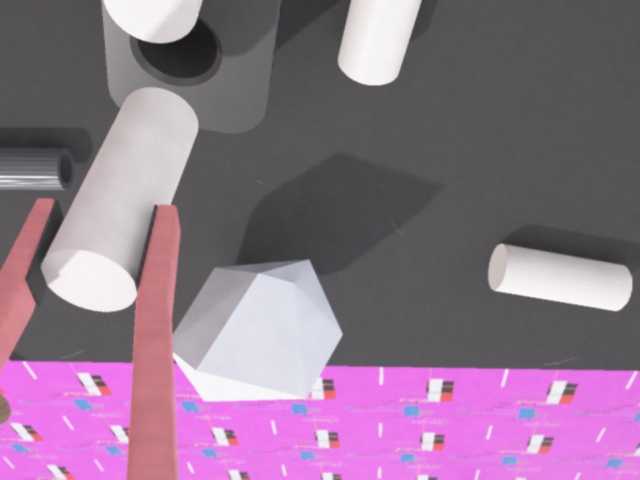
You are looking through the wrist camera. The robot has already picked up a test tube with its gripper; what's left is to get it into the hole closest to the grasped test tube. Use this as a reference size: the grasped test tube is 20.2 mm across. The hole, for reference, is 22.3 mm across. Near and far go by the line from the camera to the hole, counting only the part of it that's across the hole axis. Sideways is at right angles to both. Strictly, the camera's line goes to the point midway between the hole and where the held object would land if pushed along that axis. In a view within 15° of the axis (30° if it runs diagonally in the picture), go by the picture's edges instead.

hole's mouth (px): (176, 49)
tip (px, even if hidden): (161, 117)
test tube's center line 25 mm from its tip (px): (133, 180)
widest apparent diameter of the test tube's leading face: 71 px
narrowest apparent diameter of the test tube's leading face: 51 px
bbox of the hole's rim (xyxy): [136, 13, 216, 81]
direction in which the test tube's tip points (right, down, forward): [0.12, -0.73, 0.68]

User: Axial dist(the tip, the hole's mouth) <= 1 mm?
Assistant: no
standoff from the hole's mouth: 21.4 mm
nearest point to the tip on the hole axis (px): (161, 97)
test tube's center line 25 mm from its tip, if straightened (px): (141, 184)
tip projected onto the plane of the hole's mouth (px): (176, 68)

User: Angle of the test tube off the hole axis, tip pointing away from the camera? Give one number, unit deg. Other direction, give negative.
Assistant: 1

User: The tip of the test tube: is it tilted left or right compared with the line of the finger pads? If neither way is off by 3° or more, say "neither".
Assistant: right

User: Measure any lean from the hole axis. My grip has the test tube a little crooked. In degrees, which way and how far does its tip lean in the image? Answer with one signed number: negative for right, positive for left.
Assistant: -4°

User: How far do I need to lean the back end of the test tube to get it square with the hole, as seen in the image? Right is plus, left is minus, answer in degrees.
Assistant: 4°

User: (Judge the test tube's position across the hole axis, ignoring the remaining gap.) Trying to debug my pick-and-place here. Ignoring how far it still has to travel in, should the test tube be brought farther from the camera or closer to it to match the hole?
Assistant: Closer
